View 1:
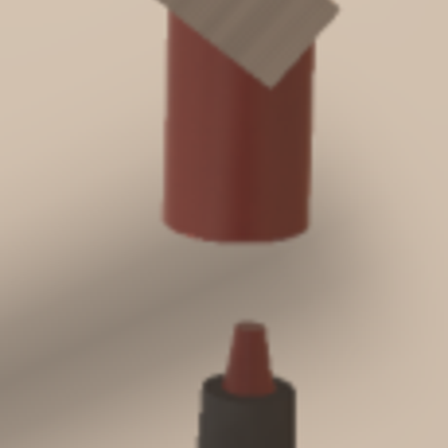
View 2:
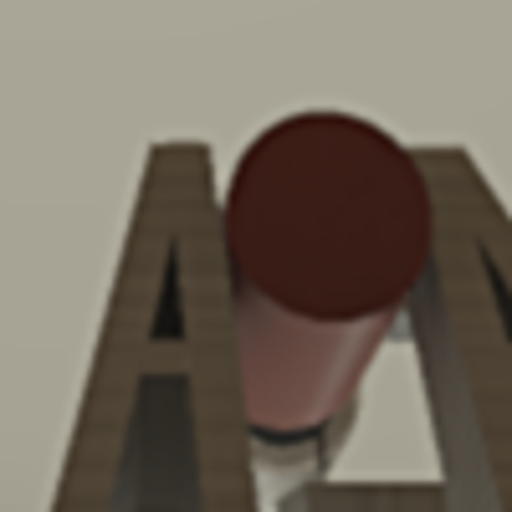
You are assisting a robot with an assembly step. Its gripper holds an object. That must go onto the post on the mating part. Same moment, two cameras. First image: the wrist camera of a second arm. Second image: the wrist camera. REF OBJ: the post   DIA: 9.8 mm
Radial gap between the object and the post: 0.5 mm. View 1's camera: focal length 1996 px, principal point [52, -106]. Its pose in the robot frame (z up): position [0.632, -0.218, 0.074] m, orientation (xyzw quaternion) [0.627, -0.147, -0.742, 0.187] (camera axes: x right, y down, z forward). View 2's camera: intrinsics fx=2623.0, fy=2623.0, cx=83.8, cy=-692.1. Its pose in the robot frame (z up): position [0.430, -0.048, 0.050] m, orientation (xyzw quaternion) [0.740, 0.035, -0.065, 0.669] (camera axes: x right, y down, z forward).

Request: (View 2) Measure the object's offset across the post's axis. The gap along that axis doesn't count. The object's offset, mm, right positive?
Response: -2.5 mm

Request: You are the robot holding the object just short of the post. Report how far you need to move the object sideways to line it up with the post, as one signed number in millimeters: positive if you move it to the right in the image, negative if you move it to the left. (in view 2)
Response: +2.5 mm

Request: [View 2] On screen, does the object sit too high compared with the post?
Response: No

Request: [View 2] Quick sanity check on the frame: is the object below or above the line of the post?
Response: Below
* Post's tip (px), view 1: [250, 326]
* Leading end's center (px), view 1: [235, 225]
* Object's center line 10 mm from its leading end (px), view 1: [238, 121]
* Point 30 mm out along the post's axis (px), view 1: [259, 11]
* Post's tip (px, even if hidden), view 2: [299, 343]
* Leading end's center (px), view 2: [280, 333]
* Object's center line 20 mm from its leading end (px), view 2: [308, 264]
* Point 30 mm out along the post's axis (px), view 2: [344, 240]
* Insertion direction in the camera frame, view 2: [-0.04, 0.57, 0.82]
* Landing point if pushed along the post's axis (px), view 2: [269, 361]
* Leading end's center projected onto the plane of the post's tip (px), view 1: [233, 318]
